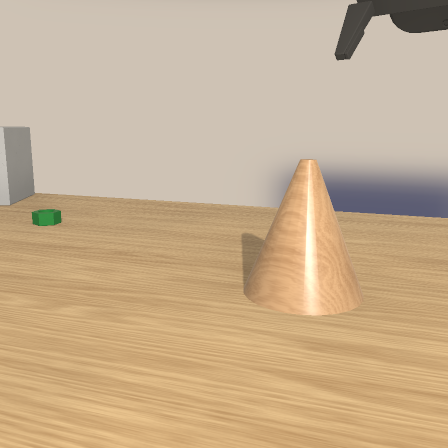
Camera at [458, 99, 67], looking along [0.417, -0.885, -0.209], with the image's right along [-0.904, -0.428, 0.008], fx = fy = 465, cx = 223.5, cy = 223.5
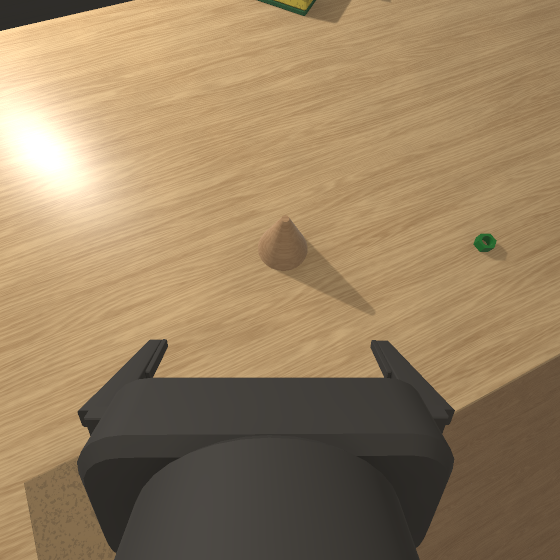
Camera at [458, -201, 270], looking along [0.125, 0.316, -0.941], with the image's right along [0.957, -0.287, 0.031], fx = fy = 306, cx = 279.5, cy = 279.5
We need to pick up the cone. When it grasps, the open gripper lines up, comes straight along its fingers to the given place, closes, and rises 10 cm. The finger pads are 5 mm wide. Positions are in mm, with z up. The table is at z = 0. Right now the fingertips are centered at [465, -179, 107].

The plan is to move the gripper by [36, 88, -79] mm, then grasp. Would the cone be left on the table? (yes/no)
yes

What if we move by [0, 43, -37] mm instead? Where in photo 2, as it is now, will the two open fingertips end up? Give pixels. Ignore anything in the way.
[174, 288] and [330, 290]

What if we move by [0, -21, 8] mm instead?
[170, 382] and [391, 381]
